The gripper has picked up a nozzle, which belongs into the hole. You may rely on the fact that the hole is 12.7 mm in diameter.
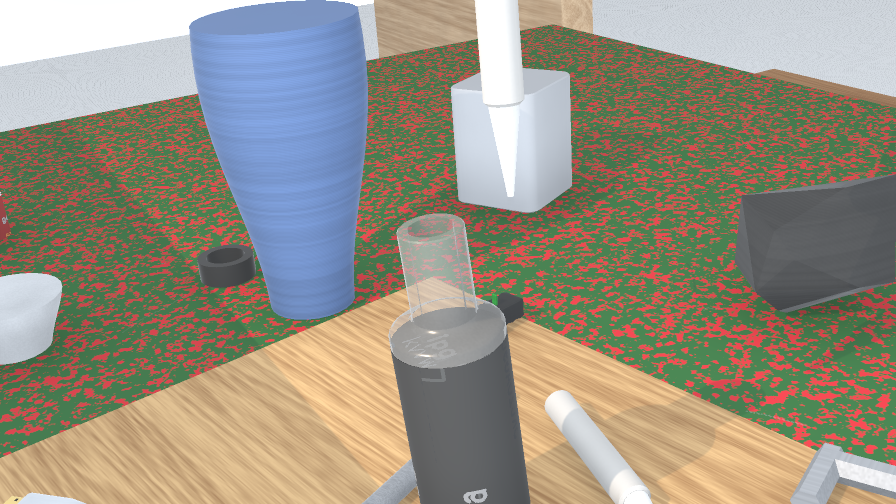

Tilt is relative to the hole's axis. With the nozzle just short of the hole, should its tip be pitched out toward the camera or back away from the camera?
Back away from the camera
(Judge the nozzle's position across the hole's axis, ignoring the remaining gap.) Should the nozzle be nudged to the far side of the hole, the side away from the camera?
No
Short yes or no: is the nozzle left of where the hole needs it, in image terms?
No
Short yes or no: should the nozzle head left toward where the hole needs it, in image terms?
Yes
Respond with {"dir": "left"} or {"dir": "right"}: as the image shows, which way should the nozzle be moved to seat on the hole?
{"dir": "left"}
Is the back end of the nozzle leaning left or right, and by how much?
Right, 3°
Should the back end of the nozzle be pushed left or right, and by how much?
Left, 3°
